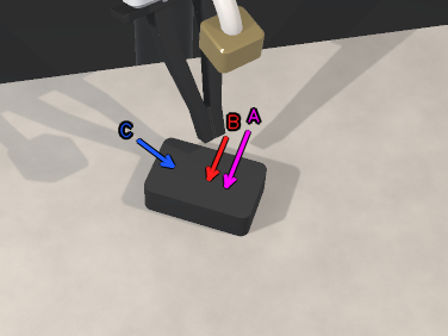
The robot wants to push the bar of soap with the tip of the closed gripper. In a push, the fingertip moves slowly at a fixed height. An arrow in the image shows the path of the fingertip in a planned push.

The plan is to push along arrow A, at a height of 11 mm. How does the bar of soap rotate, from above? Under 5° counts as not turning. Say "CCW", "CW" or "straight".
CW
